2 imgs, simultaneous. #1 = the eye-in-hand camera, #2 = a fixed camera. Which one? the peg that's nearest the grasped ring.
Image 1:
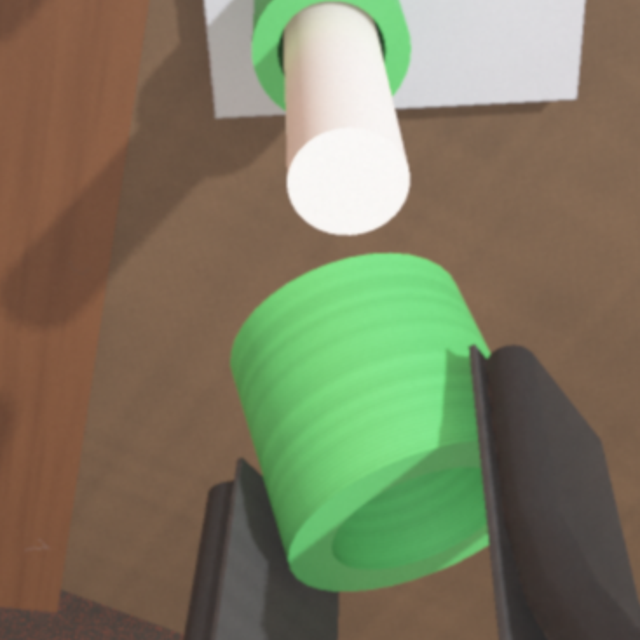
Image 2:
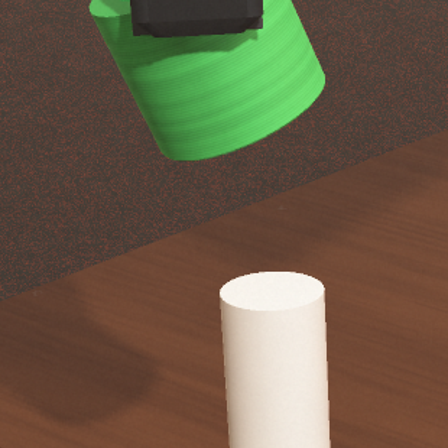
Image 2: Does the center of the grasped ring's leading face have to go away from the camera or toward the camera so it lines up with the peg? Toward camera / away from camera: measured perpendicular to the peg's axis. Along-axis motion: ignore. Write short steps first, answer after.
Image 2: leading end at (243,114), peg at (272,290)
Image 1: leading end at (346,333), peg at (348,182)
Let g be the gap along the axis, d the offset away from image 2's camera, and s the offset to the right in image 2
s ≈ -2.5 mm
In image 2 it looks 23.1 mm out along the axis: 0.93 g + 0.37 d = 23.1
In image 1 it looks -2.1 mm across the axis (right is positive): -0.91 d - 0.42 s = -2.1
Solving: g = 23.5 mm, d = 3.5 mm
Answer: Toward
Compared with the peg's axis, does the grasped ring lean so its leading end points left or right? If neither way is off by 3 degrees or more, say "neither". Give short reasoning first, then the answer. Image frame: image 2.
Leading end at (243,114)
10 mm back along its center line: (211,46)
If it were straight, that would be at (239,38)
The difference has a component of 28.7 px left
At about 7.86 px/mm, that's 28.7 / 7.86 = 3.7 mm
Its back end leans asin(3.7 / 10) = 22° that way, so its leading end points right
Answer: Right
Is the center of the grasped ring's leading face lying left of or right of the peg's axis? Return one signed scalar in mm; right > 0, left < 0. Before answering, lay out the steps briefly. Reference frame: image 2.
Leading end at (243,114), peg at (272,290)
Gap along the axis ≈ 23.5 mm
Pushed straight on, it lands at (252,281)
Its miss has a component of 18.9 px left
Scale that way ≈ 7.43 px/mm
Offset = 18.9 / 7.43 = 2.5 mm
Answer: -2.5
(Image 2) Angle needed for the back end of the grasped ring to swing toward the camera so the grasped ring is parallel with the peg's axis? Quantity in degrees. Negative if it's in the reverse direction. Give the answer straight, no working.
-4
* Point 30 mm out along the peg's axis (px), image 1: (369,341)
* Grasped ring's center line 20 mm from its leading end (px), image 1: (417,512)
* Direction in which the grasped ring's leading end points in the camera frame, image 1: [-0.31, -0.70, 0.65]
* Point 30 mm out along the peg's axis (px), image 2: (261,71)
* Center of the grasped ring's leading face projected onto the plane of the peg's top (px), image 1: (334,213)
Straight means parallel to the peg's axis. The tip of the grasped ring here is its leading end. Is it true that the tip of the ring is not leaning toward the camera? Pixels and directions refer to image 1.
No
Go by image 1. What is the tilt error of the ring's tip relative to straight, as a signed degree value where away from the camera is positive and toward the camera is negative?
-18°
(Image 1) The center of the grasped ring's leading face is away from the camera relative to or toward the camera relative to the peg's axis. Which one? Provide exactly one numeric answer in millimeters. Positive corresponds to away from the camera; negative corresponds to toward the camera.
3.8
